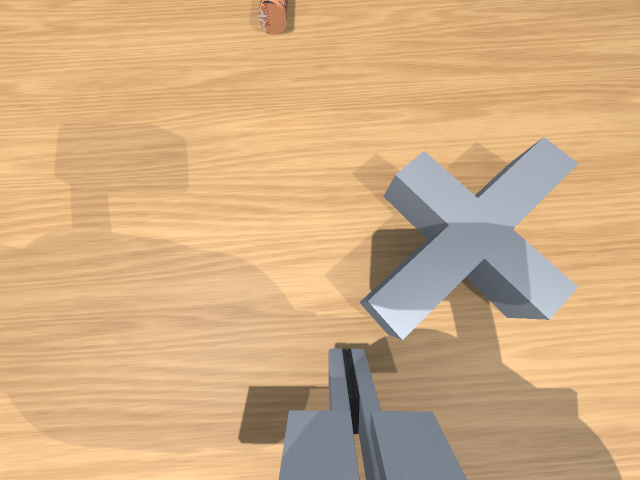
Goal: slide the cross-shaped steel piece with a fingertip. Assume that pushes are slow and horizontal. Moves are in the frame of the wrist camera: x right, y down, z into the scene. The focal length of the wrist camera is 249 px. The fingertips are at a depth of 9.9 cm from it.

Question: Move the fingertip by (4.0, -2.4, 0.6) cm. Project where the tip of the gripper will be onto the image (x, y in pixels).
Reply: (438, 298)

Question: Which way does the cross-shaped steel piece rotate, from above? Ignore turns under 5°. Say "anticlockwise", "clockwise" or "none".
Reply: anticlockwise
